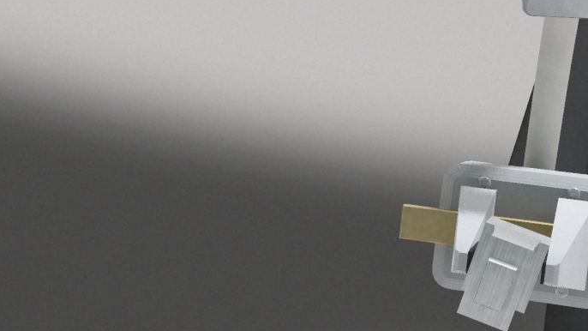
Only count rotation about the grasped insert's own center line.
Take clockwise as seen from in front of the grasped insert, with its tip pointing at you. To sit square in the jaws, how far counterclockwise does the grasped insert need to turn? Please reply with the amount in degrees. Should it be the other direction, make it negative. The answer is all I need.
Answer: +13

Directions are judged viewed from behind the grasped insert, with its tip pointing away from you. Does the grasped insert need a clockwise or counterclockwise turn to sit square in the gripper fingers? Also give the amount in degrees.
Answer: Clockwise, 13°

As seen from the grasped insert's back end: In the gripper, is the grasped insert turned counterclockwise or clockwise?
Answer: Counterclockwise

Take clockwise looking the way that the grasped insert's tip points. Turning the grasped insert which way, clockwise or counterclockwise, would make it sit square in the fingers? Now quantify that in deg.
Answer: Clockwise, 13°
